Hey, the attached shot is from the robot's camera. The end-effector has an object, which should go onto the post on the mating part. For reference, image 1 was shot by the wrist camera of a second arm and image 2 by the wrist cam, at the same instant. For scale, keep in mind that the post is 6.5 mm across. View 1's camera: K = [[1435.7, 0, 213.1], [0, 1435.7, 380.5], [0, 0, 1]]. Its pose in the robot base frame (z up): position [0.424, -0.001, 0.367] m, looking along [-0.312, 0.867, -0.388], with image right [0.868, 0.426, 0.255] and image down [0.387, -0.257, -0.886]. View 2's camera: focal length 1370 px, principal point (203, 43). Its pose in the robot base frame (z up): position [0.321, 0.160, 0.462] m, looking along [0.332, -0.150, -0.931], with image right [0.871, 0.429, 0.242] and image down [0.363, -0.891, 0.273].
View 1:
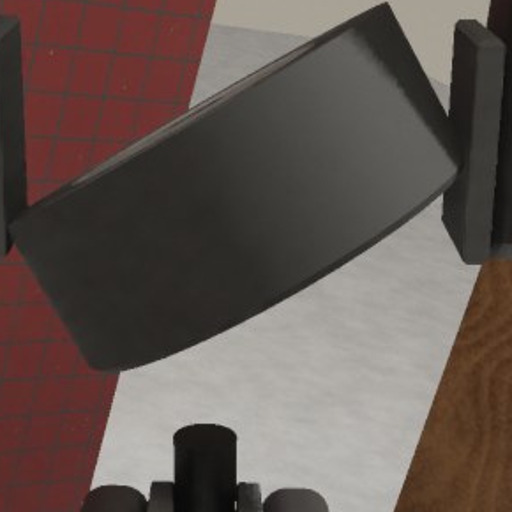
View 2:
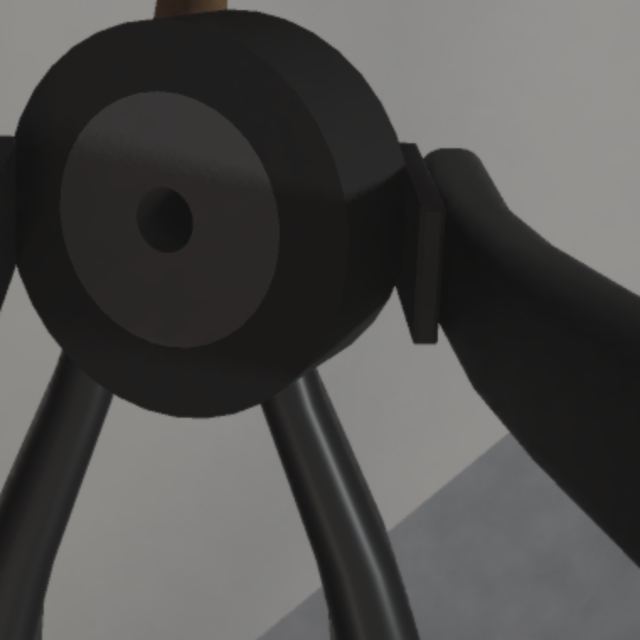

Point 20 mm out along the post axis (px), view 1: (206, 249)
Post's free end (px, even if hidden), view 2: (184, 122)
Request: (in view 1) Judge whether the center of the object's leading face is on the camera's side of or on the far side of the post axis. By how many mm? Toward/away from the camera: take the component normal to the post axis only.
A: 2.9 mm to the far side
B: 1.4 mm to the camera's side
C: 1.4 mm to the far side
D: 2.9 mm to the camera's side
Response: B
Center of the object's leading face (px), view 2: (241, 191)
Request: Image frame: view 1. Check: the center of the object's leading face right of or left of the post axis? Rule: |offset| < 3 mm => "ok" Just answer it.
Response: Right
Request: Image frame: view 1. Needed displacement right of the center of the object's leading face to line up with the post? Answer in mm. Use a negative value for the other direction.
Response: -6.9
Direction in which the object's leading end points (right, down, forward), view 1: [0.50, 0.85, 0.20]
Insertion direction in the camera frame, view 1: [-0.01, 0.92, 0.39]
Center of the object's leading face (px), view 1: (277, 263)
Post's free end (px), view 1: (205, 436)
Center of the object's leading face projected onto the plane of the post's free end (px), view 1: (272, 443)
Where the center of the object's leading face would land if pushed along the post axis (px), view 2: (238, 134)
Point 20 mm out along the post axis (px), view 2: (180, 180)
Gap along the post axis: 19.2 mm
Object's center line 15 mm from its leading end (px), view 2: (171, 217)
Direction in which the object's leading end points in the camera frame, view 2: [0.51, -0.09, 0.86]
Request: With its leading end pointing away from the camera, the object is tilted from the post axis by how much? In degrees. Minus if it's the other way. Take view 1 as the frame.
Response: -9
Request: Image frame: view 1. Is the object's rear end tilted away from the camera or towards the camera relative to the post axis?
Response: Away
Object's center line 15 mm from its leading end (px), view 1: (199, 126)
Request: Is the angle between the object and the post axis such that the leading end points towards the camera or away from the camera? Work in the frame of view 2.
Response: Away
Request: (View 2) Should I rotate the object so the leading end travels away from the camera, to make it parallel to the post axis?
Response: No
